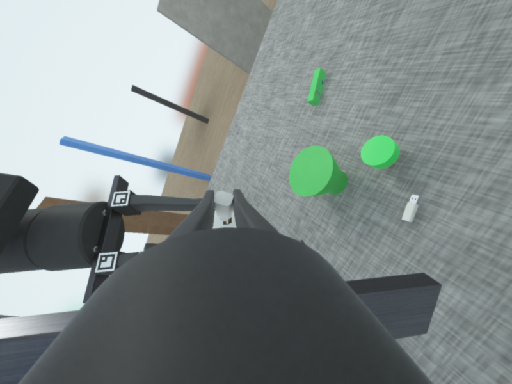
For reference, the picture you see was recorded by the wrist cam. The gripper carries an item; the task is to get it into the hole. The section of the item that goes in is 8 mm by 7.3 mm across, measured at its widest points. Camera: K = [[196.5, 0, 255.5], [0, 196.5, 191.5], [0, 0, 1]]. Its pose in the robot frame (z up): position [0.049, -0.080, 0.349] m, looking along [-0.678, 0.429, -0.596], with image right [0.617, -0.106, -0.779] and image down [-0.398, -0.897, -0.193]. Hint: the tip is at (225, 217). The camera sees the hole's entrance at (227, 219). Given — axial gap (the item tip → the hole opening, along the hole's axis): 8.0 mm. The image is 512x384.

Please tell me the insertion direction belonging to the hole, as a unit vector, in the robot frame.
[-0.86, 0.00, -0.51]

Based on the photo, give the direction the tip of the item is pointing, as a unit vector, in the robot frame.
[-0.85, -0.03, -0.53]

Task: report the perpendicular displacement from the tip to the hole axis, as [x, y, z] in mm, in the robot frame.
[1.0, 0.0, -1.6]

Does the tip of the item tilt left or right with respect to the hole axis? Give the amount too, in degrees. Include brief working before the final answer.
Tip at (225, 217)
30 mm back along its center line: (224, 202)
If it were straight, that would be at (224, 203)
The difference has a component of 0.9 px left
At about 1.37 px/mm, that's 0.9 / 1.37 = 0.7 mm
Its tail end leans asin(0.7 / 30) = 1° that way, so its tip points right
Answer: 1° right
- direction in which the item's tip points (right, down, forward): [-0.11, 0.46, 0.88]
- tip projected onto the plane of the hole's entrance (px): (225, 220)
